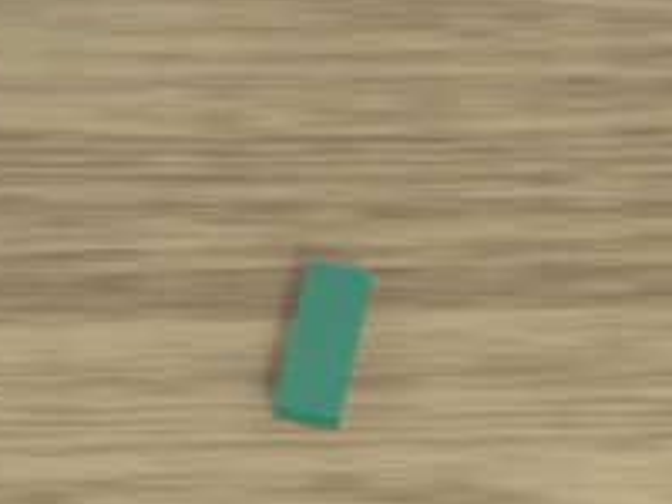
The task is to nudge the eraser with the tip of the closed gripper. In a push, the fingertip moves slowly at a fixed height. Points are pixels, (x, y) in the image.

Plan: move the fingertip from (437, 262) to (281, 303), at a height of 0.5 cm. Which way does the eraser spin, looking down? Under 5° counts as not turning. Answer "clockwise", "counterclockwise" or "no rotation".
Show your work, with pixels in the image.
In the image, it goes mostly left.
The center of mass is at (323, 345).
The push's line passes above the center of mass.
Pushing left, above the center of mass, turns it counterclockwise.
Answer: counterclockwise
